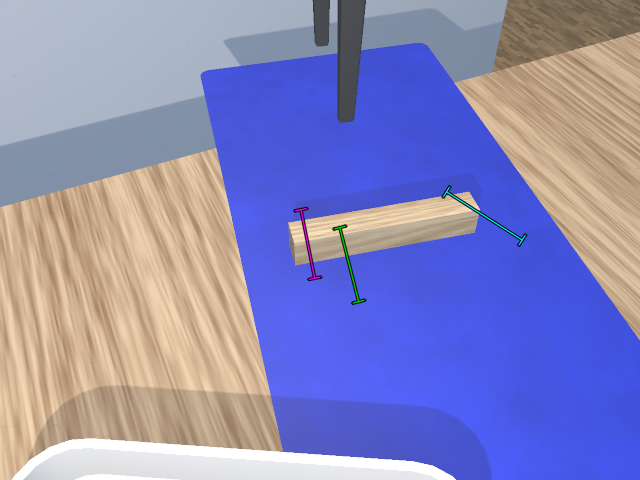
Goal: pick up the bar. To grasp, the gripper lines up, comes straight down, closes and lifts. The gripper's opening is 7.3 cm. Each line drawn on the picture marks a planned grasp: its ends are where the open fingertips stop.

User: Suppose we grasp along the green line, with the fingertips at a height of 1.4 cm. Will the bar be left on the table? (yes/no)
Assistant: yes
